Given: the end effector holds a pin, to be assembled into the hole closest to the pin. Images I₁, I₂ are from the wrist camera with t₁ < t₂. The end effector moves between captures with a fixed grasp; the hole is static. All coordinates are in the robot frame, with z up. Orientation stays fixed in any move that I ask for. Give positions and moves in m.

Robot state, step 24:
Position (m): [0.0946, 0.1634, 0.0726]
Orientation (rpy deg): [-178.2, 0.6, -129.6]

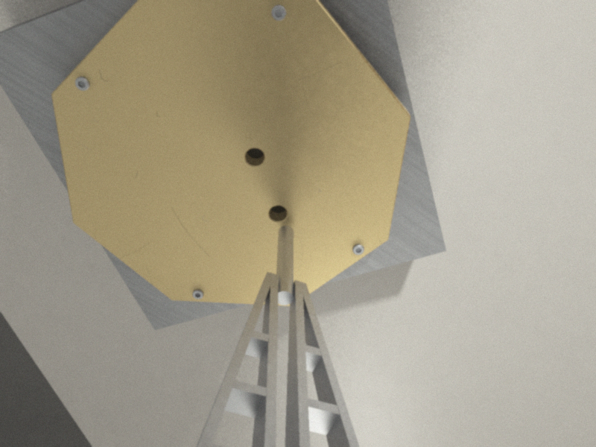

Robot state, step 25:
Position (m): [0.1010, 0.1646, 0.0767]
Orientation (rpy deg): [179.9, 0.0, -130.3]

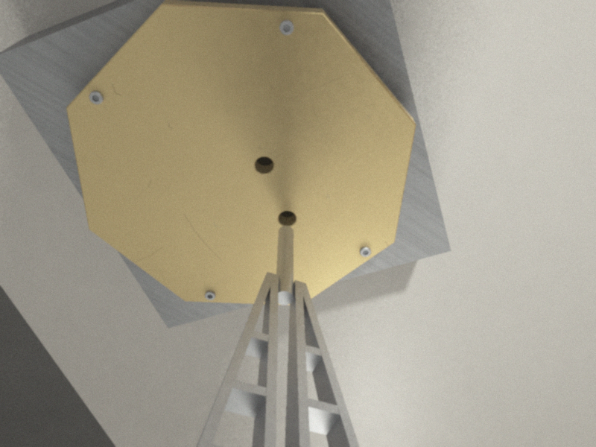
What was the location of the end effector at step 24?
[0.0946, 0.1634, 0.0726]

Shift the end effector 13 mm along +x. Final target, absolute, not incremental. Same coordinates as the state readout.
[0.1140, 0.1646, 0.0767]

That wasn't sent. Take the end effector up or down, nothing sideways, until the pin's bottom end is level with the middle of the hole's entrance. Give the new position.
[0.1010, 0.1646, 0.0692]
